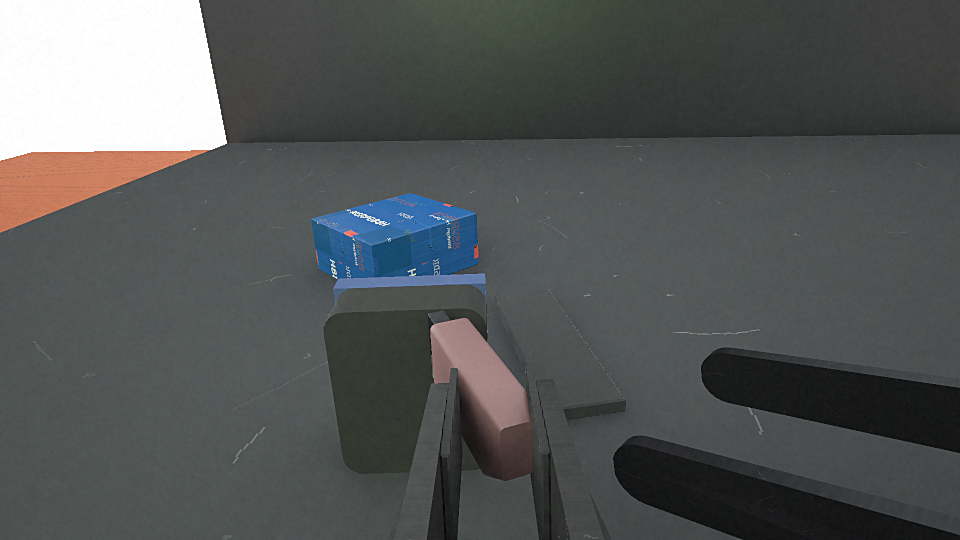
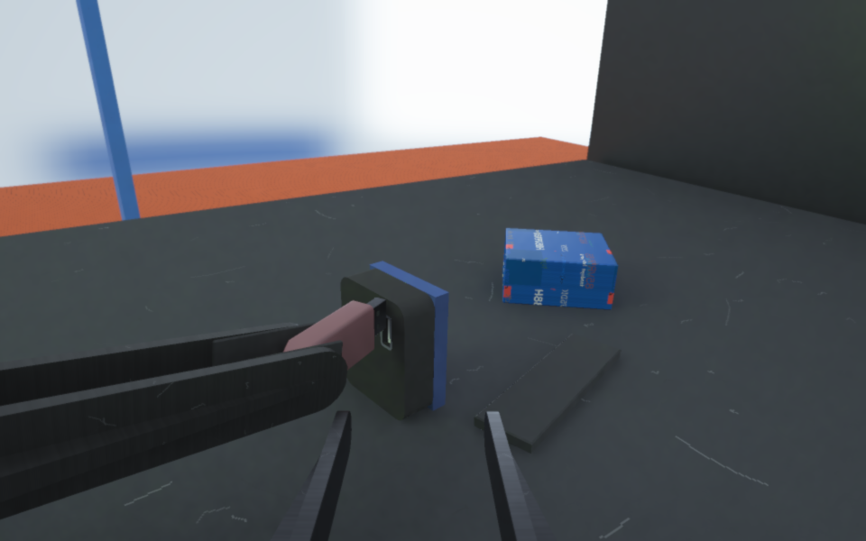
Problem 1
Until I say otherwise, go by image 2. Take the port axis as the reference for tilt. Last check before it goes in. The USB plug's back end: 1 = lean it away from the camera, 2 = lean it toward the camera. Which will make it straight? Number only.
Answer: 1
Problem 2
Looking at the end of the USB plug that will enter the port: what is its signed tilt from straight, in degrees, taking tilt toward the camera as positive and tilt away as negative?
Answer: -17°
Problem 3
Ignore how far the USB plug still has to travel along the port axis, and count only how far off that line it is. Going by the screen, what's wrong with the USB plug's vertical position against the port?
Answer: It's high
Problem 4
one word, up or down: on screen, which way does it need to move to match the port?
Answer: down
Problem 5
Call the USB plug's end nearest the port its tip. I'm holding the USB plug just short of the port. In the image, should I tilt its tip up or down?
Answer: Down
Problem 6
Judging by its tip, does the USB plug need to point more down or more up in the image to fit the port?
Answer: down
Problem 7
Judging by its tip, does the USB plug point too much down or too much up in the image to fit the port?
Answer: up
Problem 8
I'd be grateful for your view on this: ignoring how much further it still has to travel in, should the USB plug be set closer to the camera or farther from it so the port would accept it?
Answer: farther
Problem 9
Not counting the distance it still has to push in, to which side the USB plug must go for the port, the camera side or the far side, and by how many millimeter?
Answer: To the far side, 3.1 mm.
